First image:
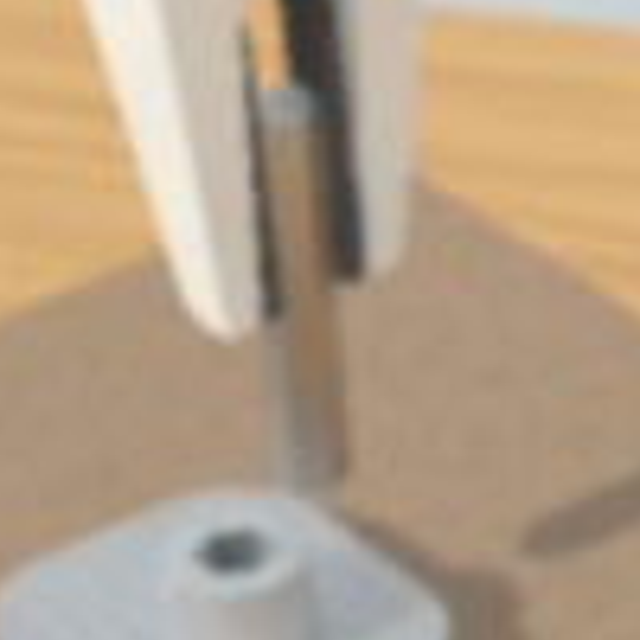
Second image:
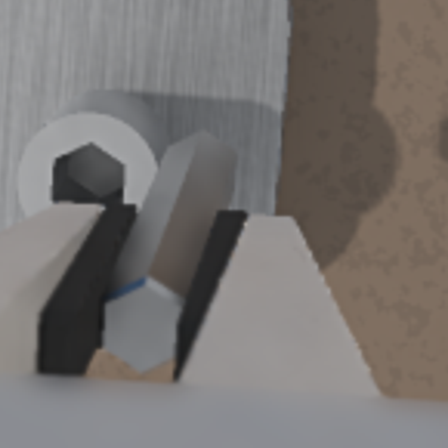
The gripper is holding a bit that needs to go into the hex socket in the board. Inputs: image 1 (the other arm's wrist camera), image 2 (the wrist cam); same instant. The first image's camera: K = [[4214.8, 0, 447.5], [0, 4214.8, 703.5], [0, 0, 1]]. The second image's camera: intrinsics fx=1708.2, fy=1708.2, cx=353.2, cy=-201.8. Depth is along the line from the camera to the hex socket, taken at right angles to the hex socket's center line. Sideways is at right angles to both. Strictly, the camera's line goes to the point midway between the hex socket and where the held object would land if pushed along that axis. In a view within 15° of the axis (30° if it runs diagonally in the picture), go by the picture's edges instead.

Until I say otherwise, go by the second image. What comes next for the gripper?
Shift the bit 7 mm left and 5 mm farther from the camera. Then slide it straight in.
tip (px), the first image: (312, 477)
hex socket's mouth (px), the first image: (234, 551)
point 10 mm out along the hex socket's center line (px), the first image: (219, 430)
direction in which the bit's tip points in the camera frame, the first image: [0.05, 0.79, 0.61]
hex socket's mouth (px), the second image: (88, 183)
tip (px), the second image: (201, 166)
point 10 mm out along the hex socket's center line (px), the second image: (62, 223)
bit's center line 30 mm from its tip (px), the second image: (144, 326)
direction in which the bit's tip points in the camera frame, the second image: [0.02, -0.08, 1.00]
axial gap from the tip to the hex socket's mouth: 1 mm
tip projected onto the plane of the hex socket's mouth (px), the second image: (203, 162)
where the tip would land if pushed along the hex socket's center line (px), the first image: (313, 493)
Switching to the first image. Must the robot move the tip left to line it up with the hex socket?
yes
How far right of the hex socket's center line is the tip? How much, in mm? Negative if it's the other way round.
6
